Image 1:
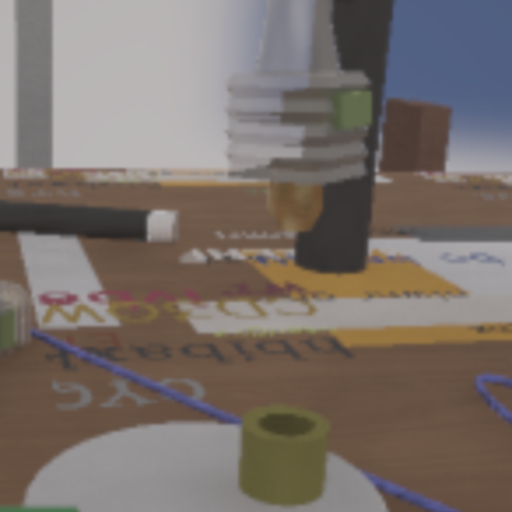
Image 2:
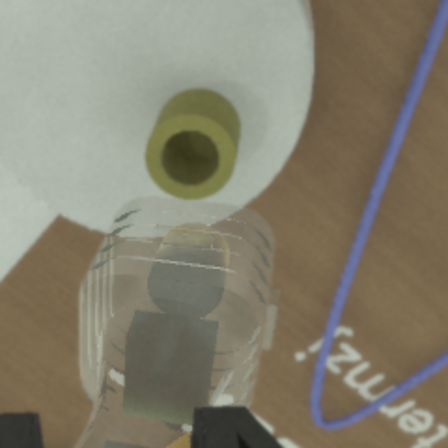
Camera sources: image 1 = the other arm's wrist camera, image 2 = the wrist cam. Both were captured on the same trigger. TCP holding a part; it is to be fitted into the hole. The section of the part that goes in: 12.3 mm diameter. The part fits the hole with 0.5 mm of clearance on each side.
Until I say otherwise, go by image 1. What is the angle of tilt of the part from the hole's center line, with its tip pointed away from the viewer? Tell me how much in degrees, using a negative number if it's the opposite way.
-1

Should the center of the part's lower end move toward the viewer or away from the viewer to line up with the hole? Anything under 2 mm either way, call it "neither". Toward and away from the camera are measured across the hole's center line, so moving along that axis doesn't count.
Toward

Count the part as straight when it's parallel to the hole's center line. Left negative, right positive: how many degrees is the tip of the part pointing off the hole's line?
3°

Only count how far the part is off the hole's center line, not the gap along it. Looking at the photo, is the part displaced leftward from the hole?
Yes
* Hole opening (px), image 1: [285, 423]
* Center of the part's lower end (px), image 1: [295, 227]
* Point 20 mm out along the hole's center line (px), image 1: [291, 342]
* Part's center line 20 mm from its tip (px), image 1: [296, 141]
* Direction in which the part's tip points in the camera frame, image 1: [0.01, 0.97, 0.24]
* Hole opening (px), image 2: [189, 158]
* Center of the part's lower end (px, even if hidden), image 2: [197, 242]
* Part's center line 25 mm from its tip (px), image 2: [175, 319]
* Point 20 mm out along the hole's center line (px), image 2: [177, 200]
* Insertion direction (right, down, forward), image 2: [0.22, -0.63, 0.74]
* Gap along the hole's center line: 45.0 mm
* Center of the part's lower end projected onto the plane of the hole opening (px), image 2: [221, 138]
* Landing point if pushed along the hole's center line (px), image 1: [282, 408]

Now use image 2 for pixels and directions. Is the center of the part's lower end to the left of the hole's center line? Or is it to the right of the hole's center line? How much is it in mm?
5.8 mm right

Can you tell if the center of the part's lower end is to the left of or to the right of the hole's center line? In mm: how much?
5.8 mm right
